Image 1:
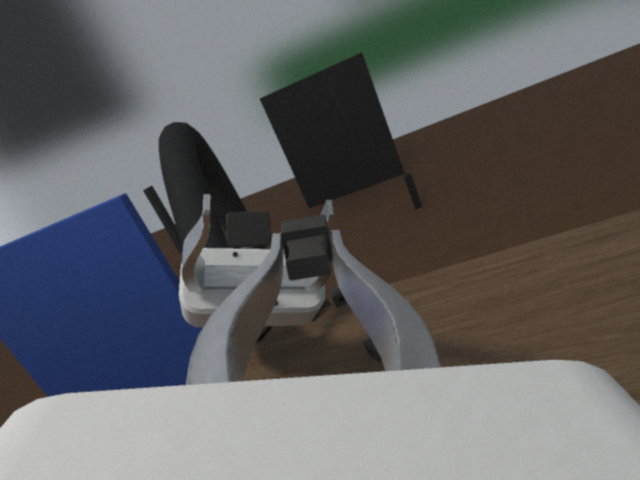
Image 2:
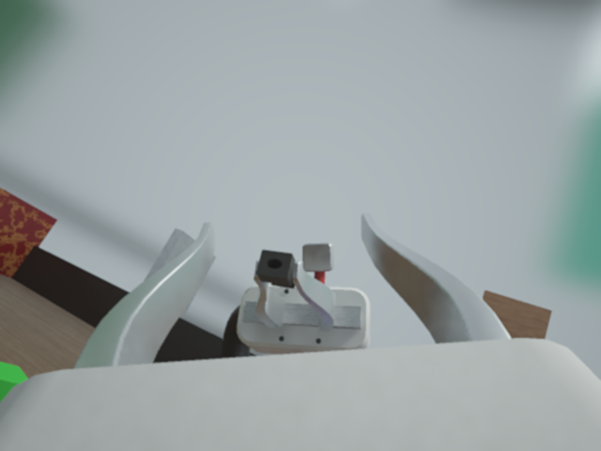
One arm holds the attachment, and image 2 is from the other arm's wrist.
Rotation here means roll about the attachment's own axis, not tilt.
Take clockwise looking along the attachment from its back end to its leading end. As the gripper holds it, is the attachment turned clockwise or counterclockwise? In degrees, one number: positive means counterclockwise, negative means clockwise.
6
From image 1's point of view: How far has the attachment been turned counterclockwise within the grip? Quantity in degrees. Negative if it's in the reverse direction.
6
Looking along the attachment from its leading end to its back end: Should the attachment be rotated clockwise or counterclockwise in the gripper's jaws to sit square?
counterclockwise
